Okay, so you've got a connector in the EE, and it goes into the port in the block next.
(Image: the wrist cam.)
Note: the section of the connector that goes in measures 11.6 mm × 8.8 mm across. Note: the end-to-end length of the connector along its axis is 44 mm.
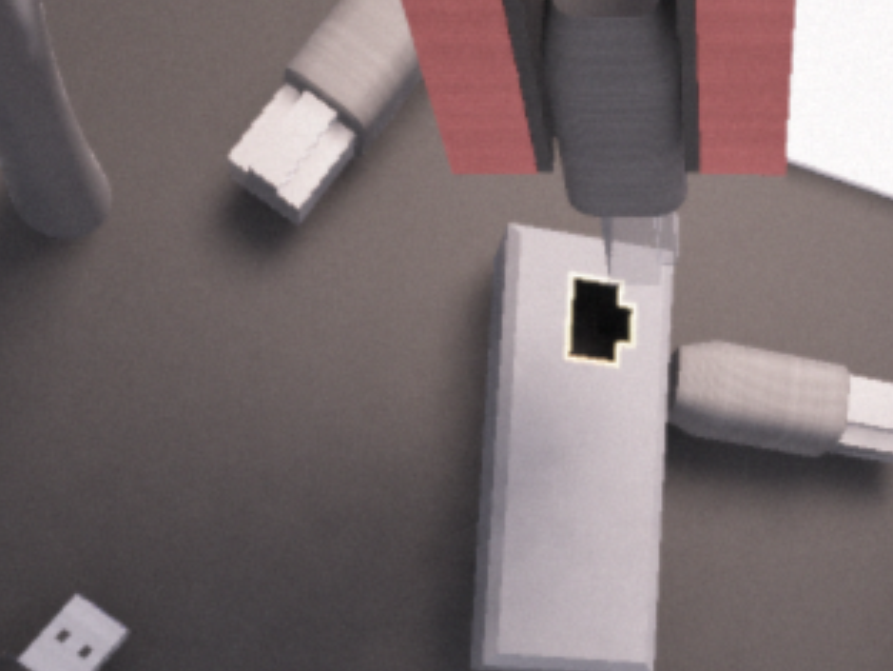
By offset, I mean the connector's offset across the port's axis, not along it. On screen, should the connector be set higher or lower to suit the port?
lower
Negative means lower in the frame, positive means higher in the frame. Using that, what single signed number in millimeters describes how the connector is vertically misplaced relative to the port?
+2 mm
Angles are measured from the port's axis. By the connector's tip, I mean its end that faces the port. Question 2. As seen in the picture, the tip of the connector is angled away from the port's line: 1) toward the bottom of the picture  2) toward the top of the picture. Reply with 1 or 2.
1
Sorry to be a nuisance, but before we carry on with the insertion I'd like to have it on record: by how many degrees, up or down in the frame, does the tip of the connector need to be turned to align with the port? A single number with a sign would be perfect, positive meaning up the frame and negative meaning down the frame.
+16°
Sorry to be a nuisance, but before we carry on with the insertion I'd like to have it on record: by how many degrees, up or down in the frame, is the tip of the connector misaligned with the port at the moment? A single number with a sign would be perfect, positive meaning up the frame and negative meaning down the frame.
-16°
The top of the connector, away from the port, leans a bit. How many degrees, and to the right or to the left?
18° to the left
